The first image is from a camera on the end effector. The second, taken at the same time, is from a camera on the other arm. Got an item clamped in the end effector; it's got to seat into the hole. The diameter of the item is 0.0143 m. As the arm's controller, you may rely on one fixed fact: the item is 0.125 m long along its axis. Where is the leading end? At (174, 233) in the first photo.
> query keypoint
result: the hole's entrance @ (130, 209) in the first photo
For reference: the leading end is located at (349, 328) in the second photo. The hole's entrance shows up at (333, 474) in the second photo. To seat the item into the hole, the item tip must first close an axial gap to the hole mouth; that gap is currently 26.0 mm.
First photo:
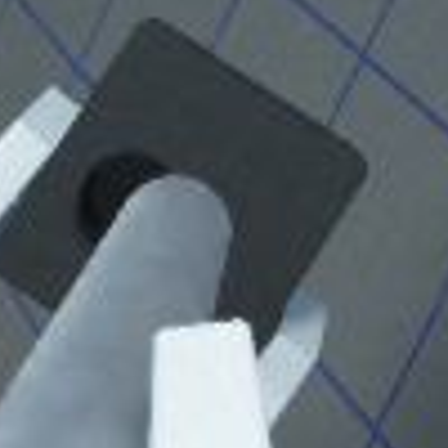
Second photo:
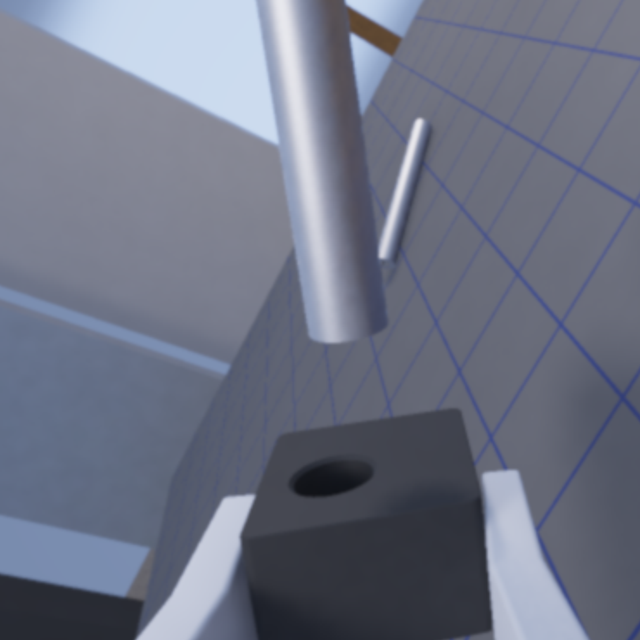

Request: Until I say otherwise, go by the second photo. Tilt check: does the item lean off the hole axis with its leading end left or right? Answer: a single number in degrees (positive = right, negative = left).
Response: 0.3

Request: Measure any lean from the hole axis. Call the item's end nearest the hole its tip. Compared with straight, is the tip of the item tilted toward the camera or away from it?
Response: The tip is tilted 3.6° away from the camera.

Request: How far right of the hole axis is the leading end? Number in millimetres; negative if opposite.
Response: 6.5

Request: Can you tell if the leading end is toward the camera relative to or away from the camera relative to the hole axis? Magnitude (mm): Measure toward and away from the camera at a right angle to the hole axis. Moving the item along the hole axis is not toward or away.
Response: away, 2.9 mm

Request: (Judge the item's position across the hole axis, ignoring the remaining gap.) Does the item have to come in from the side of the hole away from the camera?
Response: Yes
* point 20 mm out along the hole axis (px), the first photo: (120, 226)
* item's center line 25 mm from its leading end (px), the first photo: (157, 272)
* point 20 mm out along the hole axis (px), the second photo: (317, 370)
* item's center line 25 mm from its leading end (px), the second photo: (329, 192)
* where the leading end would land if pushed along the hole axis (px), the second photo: (368, 460)
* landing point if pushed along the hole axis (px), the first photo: (181, 210)

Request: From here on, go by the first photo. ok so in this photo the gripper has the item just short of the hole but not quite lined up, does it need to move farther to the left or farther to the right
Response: farther to the left

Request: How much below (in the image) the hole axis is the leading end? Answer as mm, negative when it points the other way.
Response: 0.2
